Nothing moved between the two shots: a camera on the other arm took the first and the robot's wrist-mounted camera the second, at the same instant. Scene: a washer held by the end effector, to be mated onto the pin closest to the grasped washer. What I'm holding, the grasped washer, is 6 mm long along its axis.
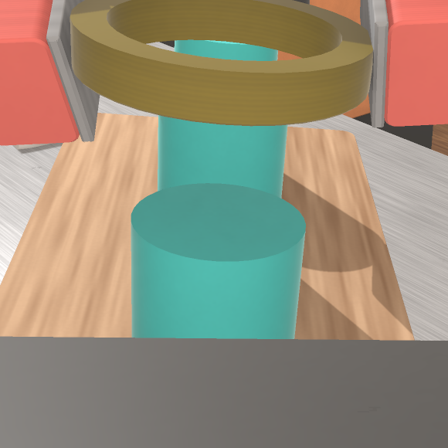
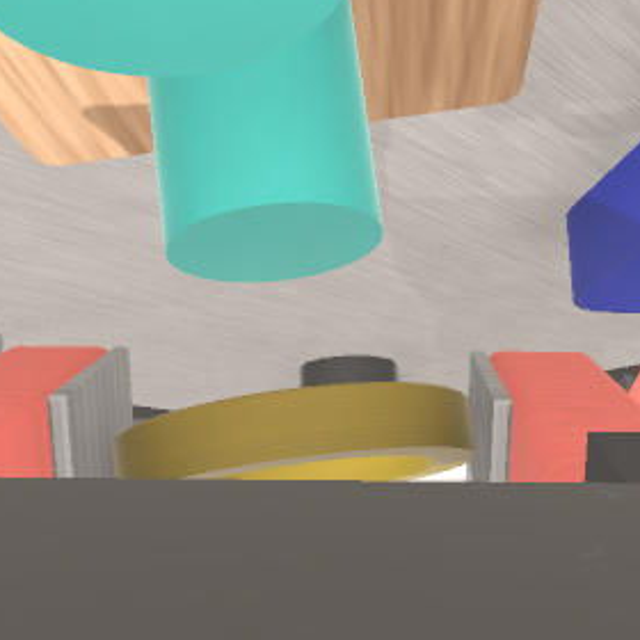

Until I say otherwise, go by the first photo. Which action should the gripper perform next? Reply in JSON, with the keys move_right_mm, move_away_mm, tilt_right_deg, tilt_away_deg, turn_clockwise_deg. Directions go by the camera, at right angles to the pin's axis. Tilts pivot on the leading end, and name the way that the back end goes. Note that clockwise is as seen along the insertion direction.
{"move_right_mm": 0.3, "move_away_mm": -1.1, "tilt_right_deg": 0, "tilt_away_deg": 0, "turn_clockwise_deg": 0}
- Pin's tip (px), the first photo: (219, 219)
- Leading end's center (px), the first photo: (224, 73)
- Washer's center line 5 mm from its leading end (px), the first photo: (226, 35)
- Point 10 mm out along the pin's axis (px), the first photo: (222, 154)
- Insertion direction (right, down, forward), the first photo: [-0.11, 0.85, 0.51]
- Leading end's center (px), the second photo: (293, 424)
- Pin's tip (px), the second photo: (275, 246)
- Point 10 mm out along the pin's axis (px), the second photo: (286, 330)
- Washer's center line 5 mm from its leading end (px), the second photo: (299, 469)
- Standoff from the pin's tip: 21.0 mm
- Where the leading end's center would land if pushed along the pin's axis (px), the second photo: (271, 243)
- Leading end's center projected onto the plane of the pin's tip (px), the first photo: (217, 215)

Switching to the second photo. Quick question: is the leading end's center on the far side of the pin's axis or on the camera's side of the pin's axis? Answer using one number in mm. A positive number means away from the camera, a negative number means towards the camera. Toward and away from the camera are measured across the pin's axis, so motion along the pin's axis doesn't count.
-1.1

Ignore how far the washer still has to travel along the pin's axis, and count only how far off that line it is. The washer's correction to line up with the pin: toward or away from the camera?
Away
